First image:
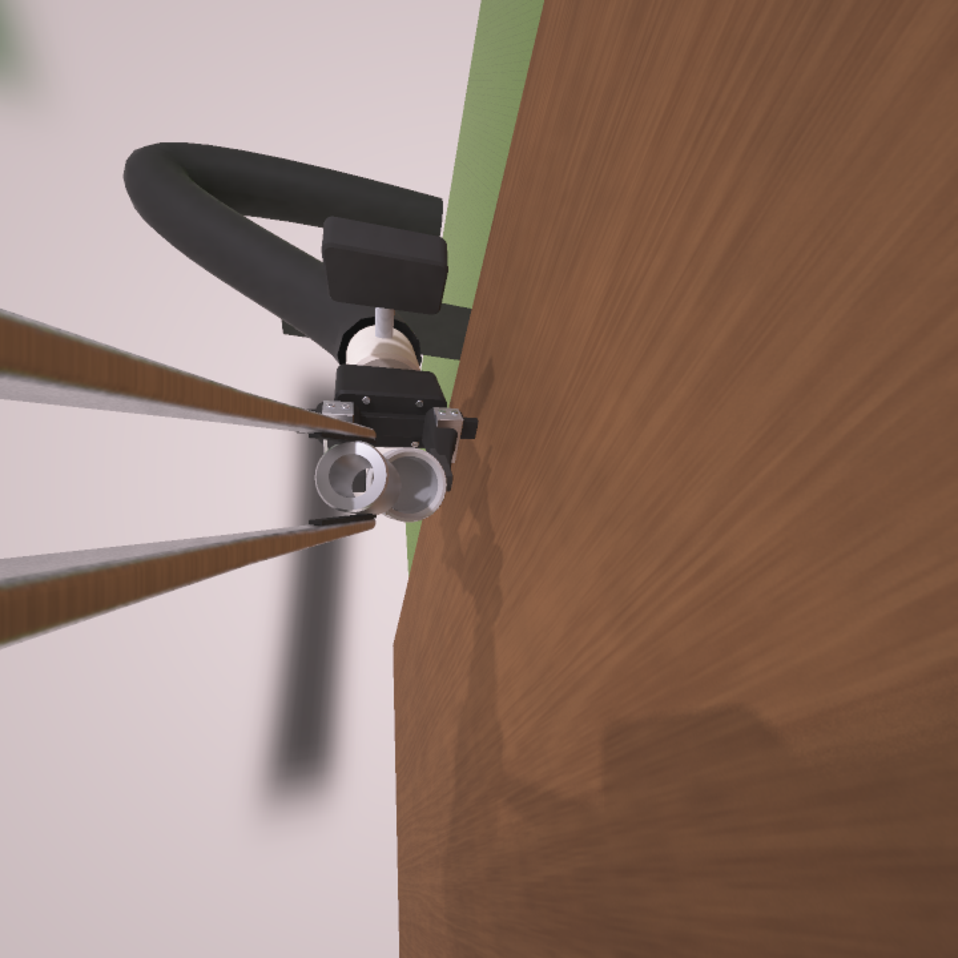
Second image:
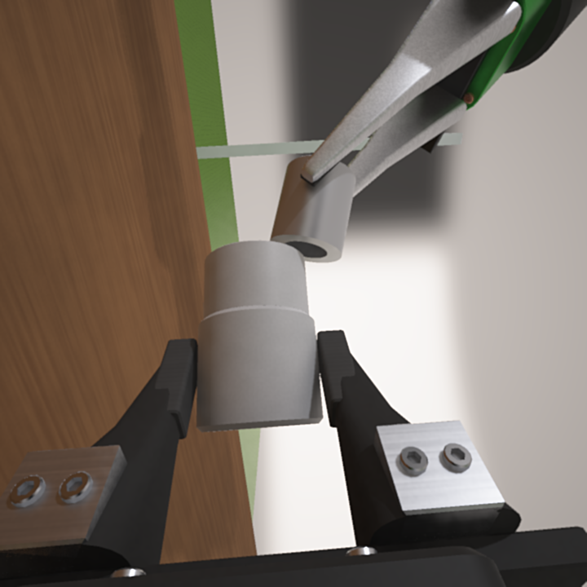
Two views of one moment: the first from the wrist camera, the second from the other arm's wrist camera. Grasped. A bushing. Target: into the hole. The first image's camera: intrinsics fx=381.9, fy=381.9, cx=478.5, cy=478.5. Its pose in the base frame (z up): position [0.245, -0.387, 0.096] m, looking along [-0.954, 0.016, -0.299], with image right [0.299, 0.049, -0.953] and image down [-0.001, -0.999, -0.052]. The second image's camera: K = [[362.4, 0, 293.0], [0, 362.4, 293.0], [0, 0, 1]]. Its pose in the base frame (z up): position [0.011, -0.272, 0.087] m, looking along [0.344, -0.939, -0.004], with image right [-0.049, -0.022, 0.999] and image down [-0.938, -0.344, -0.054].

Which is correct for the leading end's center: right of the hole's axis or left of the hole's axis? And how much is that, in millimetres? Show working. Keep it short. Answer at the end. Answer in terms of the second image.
Leading end at (305, 250), hole at (255, 263)
Gap along the axis ≈ 4.6 mm
Pushed straight in, it lands at (306, 261)
Its miss has a component of 51.0 px right
Scale that way ≈ 2.82 px/mm
Offset = 51.0 / 2.82 = 18.1 mm
Answer: Right, 18.1 mm
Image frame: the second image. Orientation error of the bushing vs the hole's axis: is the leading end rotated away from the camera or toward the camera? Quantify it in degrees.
Away, 8 degrees
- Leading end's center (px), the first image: (370, 486)
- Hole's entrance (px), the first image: (410, 485)
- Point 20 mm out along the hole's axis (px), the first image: (417, 485)
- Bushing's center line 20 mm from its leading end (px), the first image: (358, 479)
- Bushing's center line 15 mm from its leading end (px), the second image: (313, 212)
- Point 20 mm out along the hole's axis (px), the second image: (253, 214)
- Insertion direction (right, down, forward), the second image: [0.07, 0.94, -0.34]
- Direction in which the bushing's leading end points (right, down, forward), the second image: [-0.20, 0.96, -0.21]
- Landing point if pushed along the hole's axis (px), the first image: (370, 485)
